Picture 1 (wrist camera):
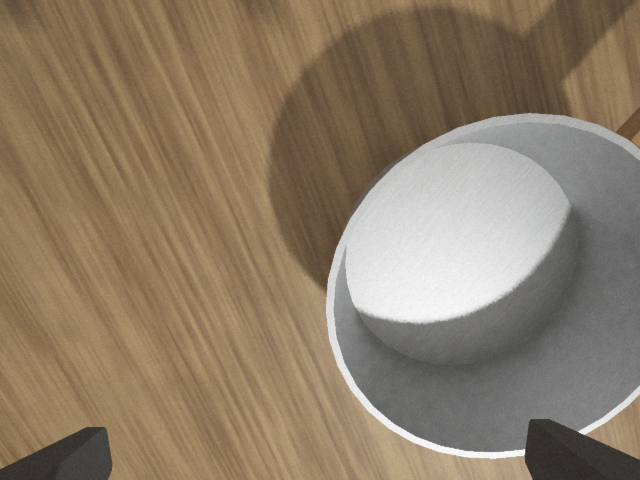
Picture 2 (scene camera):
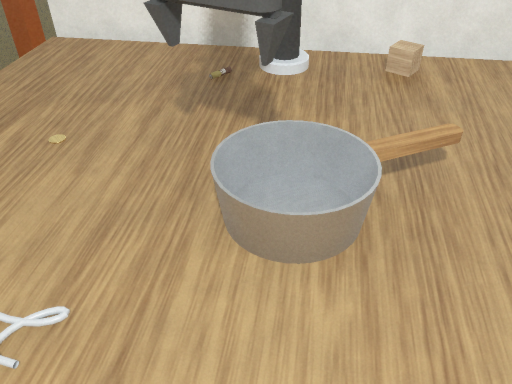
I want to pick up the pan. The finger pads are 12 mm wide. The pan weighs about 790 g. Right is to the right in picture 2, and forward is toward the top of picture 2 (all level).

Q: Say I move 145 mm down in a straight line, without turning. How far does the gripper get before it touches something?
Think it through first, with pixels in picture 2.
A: Path of the gripper's tip: (218, 54) to (225, 176)
Height above the table: 161 mm to 16 mm
After 136 mm, the body of the gripper hits the pan at (229, 136).
Answer: About 136 mm
